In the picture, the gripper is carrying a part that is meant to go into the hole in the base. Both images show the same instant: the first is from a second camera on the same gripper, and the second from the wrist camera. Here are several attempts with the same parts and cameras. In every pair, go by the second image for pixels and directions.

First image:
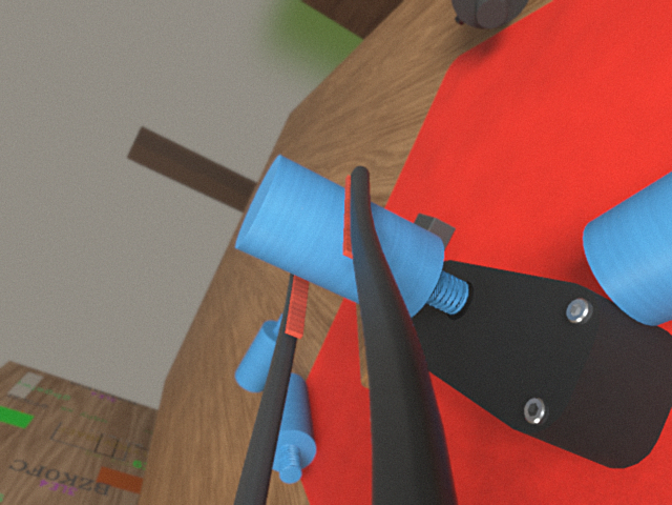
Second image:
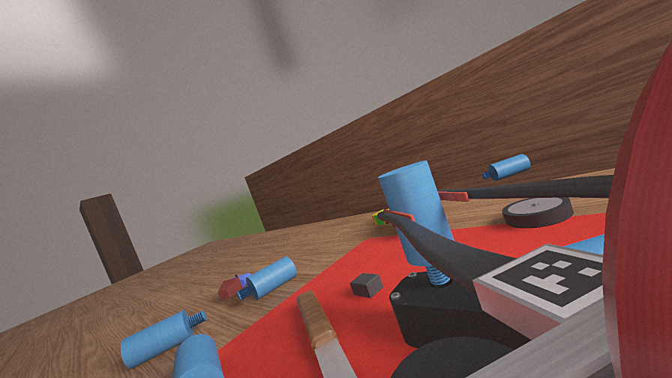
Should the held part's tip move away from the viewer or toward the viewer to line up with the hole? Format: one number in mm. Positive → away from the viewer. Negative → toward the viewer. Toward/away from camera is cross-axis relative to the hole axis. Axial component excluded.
-0.4

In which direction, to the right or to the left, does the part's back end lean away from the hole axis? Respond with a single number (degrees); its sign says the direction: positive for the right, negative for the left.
0
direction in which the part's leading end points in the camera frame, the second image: [0.34, 0.94, 0.06]

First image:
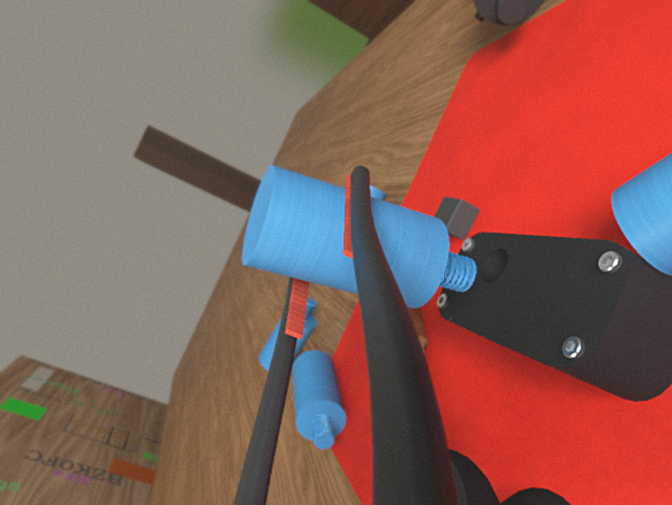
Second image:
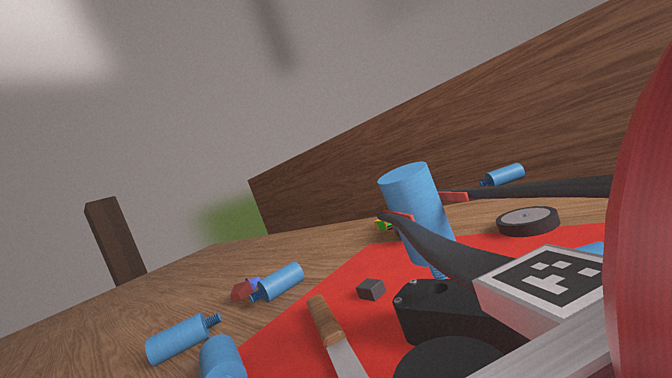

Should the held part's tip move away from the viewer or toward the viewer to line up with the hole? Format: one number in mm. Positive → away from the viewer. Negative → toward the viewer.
11.3

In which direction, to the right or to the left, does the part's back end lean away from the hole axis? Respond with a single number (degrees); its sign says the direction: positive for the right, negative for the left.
-2
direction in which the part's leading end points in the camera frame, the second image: [0.41, 0.89, 0.21]
